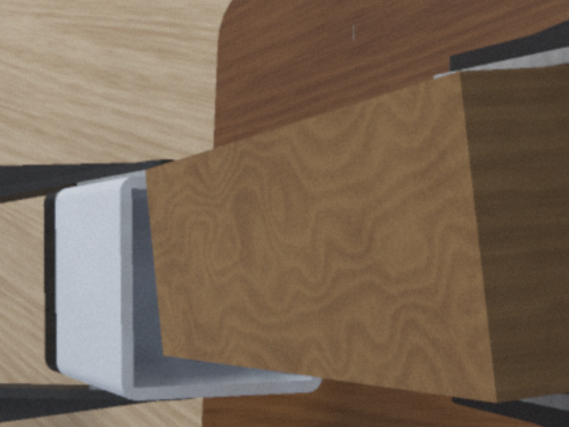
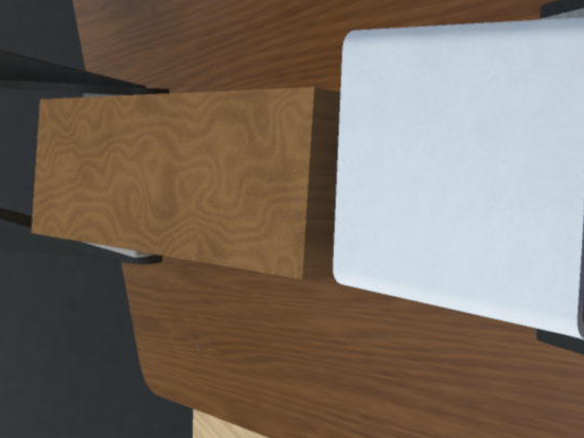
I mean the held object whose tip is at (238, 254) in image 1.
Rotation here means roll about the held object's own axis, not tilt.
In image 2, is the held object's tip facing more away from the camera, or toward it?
toward
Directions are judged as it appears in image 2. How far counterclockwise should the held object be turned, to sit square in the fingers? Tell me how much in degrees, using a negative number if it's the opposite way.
5
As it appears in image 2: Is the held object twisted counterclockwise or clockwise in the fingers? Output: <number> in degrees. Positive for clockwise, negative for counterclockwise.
5
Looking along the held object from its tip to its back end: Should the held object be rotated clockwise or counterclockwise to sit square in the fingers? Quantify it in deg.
counterclockwise, 5 degrees
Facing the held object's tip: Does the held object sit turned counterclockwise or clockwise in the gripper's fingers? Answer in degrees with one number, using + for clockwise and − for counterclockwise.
5
